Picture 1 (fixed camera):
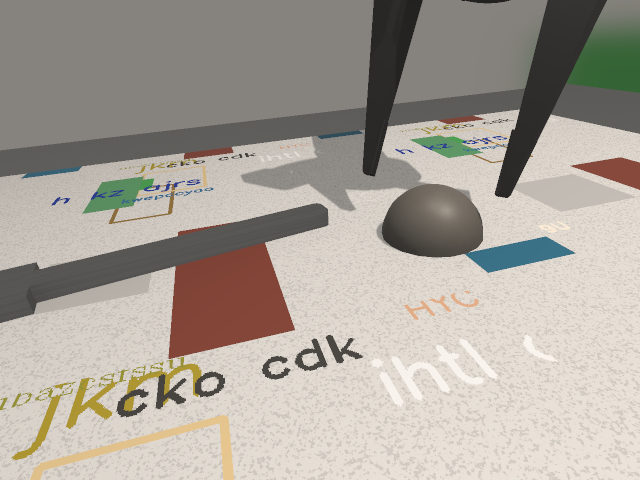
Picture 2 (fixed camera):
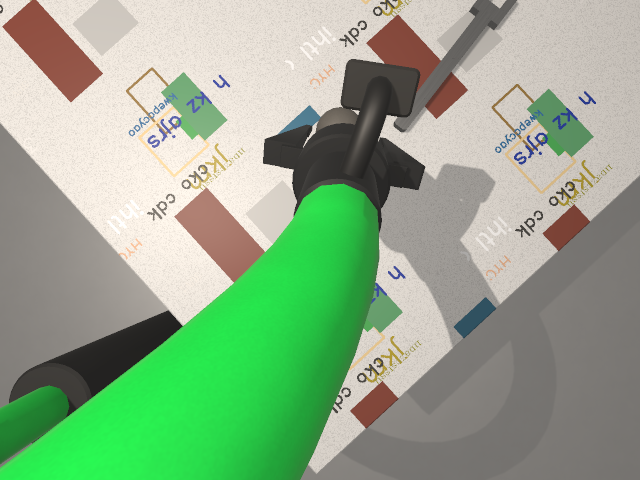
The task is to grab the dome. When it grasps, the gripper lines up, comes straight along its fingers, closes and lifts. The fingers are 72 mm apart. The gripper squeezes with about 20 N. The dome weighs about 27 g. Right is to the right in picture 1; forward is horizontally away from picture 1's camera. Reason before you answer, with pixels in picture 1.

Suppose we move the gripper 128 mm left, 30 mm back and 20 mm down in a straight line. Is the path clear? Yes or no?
Path of the gripper's tip: [428, 184] to [197, 254]
Height above the table: 25 mm to 6 mm
After 21 mm, a finger hits the dome at [459, 206].
Answer: No
